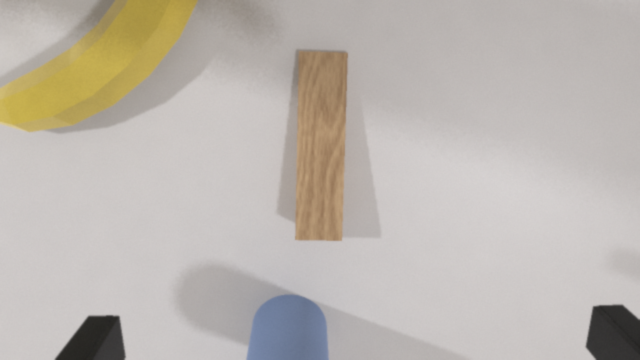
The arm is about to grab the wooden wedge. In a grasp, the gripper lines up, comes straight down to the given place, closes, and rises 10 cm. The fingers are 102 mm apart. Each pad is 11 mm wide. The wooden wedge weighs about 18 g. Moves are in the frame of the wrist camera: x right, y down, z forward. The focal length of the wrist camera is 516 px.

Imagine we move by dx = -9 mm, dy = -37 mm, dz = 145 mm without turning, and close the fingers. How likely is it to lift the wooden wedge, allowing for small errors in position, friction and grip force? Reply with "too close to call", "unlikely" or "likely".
unlikely

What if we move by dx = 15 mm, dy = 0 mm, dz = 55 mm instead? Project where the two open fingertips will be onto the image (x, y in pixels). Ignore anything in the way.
[234, 285] and [547, 278]
